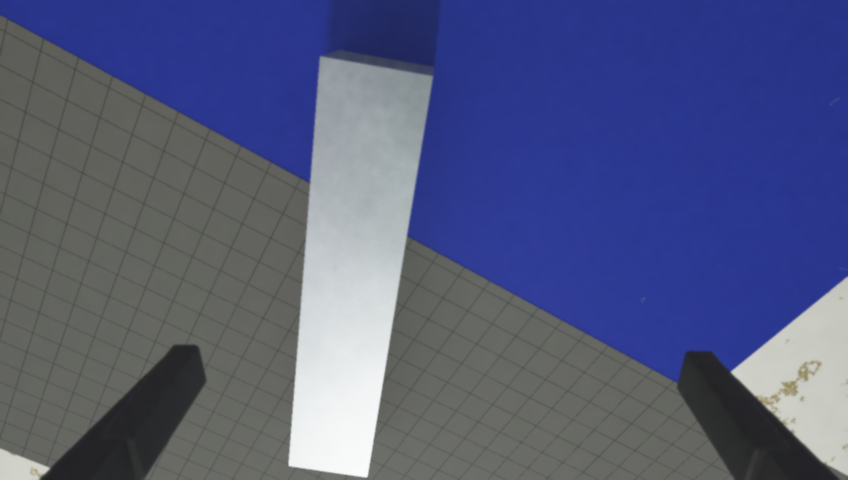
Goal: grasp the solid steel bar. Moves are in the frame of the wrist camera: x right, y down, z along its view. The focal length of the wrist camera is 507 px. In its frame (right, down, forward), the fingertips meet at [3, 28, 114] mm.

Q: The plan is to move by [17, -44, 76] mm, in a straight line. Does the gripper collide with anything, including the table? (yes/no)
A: yes

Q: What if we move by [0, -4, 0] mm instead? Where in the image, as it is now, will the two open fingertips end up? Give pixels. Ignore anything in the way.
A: [203, 345] and [679, 351]

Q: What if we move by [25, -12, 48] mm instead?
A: [346, 288] and [684, 291]

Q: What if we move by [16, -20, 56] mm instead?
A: [322, 264] and [642, 267]
